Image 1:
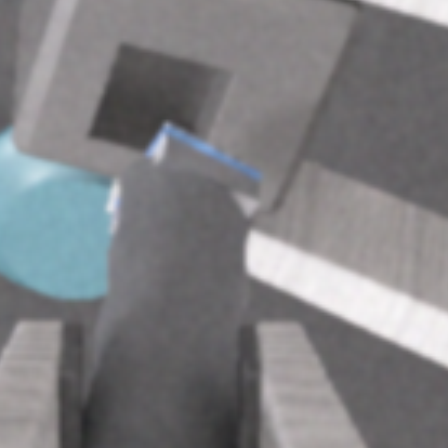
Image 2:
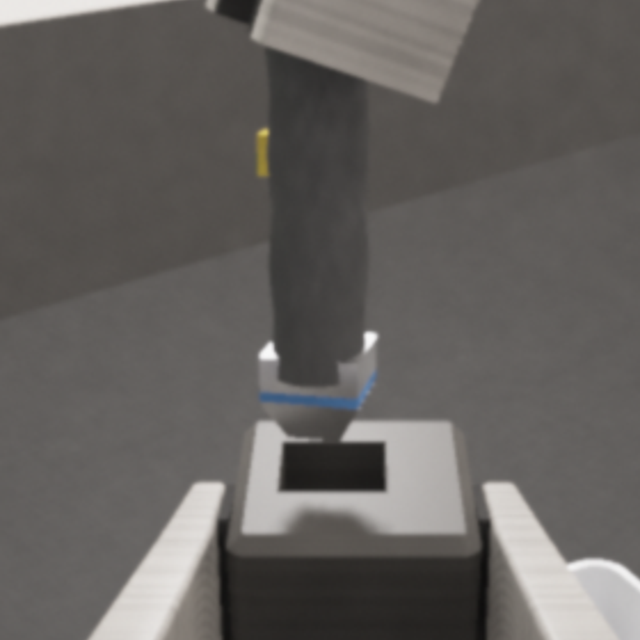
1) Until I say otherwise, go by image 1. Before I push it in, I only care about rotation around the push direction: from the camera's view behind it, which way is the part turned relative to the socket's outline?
Clockwise
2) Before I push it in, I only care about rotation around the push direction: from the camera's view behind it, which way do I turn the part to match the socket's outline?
Counterclockwise
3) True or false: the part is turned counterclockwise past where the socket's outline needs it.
False
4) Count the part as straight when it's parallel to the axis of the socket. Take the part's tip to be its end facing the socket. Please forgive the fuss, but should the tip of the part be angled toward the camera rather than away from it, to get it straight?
Yes
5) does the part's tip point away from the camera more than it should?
yes
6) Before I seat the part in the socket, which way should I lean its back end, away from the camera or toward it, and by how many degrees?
Away from the camera, by 2 degrees.
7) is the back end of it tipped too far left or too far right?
left
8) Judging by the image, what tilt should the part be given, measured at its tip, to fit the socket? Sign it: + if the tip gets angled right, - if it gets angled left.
-5°
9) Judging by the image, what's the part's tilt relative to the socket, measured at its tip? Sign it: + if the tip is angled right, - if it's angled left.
5°
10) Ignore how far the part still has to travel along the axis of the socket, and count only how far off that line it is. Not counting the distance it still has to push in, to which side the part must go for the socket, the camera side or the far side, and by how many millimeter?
To the camera side, 3 mm.
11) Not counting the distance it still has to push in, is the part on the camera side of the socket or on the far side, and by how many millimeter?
On the far side, 3 mm.
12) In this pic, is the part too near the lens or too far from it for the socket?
Too far
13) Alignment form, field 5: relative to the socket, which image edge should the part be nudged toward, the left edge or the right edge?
Left edge
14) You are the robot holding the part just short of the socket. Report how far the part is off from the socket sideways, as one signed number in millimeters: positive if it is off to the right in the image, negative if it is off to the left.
+3 mm
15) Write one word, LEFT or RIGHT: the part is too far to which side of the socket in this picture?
RIGHT
